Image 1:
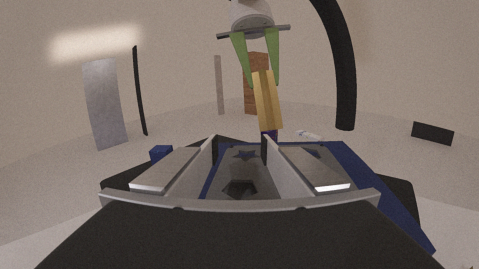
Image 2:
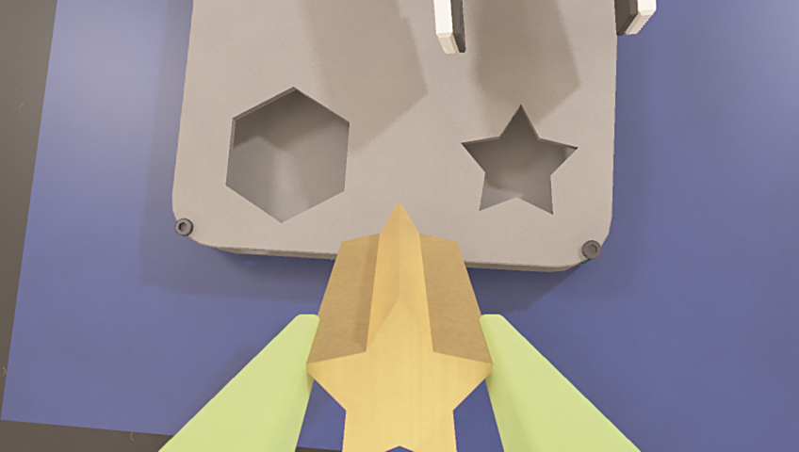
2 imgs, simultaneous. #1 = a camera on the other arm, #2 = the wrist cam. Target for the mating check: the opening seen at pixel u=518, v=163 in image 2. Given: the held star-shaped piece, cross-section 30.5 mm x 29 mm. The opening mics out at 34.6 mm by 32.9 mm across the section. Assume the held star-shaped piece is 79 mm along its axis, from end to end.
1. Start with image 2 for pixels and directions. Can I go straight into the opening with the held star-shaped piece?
No. Tilt the held star-shaped piece's tail end 6 degrees left and 21 degrees up in the image, pivoting on its leading end. Twist it 3 degrees clockwise, as seen from its tail end. Shift the held star-shaped piece 33.0 mm right and 29.7 mm up in the image. Then slide it straight in.
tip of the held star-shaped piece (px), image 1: (271, 130)
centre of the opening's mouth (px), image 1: (246, 155)
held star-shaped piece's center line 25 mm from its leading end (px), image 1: (268, 111)
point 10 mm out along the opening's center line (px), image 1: (246, 147)
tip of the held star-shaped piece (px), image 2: (399, 259)
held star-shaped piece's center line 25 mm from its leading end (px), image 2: (399, 288)
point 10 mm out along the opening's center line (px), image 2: (520, 155)
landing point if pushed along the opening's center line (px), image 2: (406, 265)
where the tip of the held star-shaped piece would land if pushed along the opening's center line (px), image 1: (271, 144)
